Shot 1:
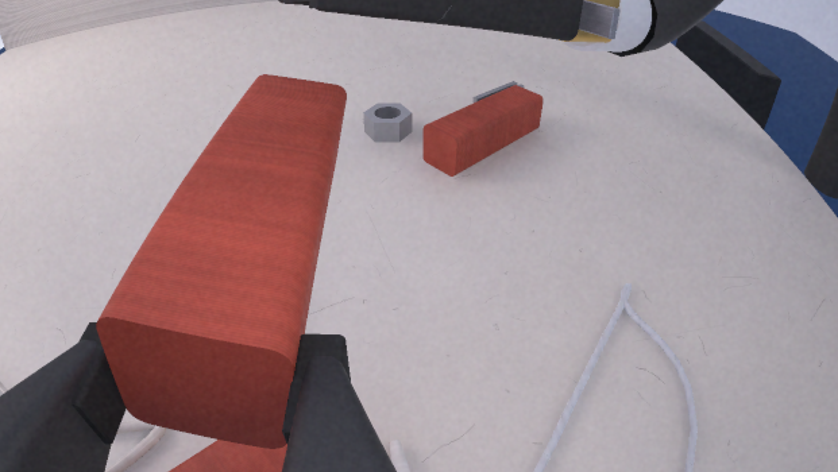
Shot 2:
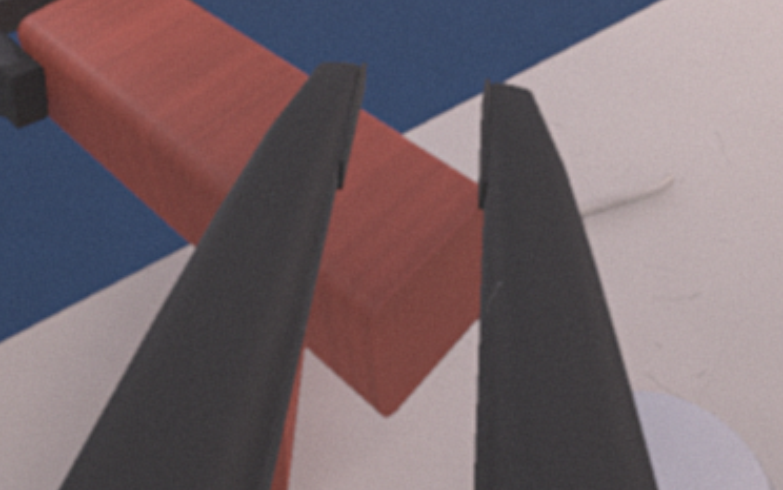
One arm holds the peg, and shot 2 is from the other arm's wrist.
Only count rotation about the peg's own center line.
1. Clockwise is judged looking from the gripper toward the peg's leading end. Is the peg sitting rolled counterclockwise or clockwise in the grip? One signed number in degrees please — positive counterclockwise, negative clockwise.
-13
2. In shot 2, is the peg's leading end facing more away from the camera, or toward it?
Toward
